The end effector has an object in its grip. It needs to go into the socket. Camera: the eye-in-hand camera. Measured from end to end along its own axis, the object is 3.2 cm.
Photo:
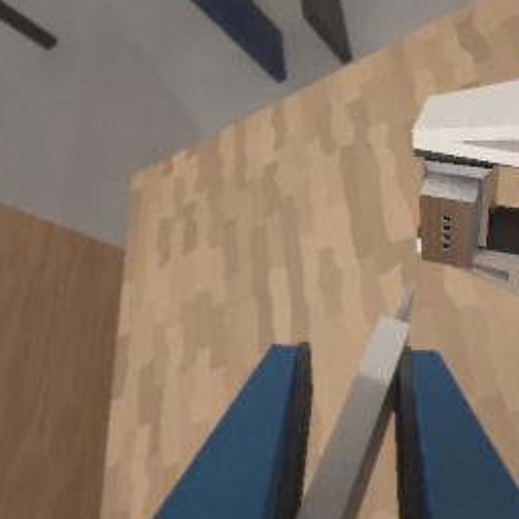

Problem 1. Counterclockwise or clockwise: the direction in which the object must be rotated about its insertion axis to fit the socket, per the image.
counterclockwise

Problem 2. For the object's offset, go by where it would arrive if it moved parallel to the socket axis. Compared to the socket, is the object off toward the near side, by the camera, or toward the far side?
Toward the near side, 19 mm.

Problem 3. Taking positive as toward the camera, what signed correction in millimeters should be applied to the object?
-19 mm
